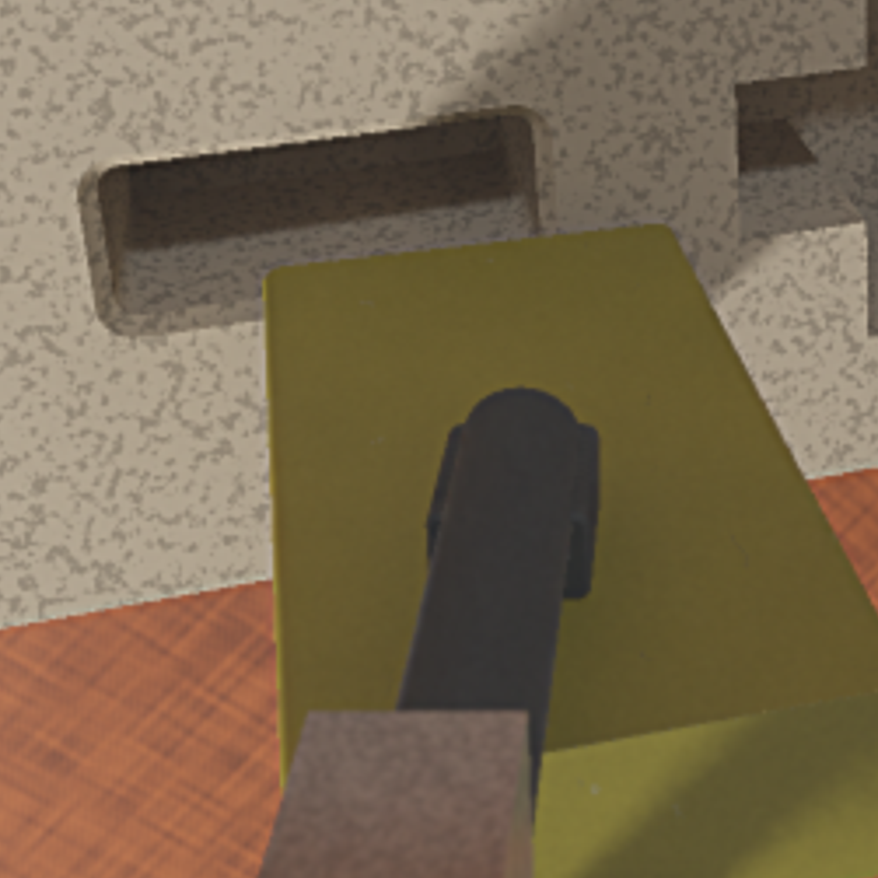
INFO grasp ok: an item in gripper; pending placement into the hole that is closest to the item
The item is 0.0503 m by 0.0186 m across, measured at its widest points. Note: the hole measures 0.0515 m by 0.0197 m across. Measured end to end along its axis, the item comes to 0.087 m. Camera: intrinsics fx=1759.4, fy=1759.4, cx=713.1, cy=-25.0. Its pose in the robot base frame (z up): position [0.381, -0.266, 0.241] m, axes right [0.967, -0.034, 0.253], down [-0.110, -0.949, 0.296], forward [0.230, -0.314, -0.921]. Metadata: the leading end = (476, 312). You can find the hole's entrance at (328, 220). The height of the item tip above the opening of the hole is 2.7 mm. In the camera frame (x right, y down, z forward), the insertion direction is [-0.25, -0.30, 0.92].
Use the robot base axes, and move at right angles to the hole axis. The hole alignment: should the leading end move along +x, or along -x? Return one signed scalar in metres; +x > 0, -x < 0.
-0.0165
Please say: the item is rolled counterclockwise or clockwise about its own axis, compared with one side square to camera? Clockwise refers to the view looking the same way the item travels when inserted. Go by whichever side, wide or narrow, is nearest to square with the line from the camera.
clockwise
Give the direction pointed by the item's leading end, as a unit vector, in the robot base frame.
[0.00, 0.00, -1.00]
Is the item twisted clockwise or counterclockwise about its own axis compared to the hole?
clockwise
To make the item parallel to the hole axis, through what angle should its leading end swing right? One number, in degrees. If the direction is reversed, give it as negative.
0
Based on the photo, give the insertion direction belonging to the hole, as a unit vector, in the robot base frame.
[0.00, 0.00, -1.00]
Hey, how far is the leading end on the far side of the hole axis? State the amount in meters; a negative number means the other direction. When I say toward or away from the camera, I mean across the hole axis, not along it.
0.0152
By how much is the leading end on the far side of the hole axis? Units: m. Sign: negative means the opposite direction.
0.0152
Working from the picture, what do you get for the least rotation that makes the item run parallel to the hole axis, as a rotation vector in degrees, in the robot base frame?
[0, 0, 0]
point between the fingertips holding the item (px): (530, 588)
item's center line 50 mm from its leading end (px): (542, 555)
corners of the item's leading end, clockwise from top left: (261, 268), (674, 221), (675, 352), (273, 406)
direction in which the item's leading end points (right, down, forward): [-0.25, -0.30, 0.92]
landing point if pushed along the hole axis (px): (474, 302)
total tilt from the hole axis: 0°
